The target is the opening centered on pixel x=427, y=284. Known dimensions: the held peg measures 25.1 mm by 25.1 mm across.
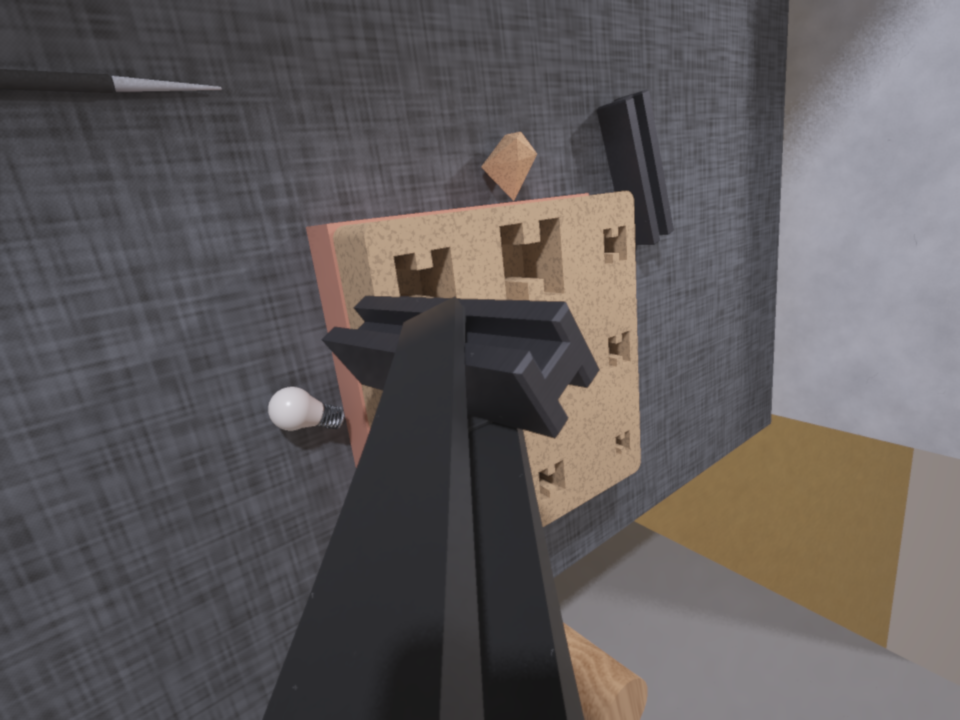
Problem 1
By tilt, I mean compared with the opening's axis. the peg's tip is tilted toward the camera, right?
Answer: yes
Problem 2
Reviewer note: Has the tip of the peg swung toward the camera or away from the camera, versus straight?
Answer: The tip has swung 6° toward the camera.
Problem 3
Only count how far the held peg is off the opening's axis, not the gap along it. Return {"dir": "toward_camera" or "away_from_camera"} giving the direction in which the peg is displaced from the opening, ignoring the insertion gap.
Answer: {"dir": "toward_camera"}
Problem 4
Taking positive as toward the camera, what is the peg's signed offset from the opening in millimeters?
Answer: +26.5 mm
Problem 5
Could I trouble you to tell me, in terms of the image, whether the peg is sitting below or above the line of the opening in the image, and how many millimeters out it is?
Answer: Below, 28.1 mm
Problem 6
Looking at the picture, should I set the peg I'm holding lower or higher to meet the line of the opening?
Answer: higher
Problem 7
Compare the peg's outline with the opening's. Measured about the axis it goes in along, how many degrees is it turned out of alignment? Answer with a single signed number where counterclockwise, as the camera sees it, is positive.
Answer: +30 degrees
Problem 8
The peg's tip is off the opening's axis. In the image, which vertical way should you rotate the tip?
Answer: Up
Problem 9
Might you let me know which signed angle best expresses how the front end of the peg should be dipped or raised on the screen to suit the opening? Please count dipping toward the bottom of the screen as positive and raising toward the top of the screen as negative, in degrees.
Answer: -4°
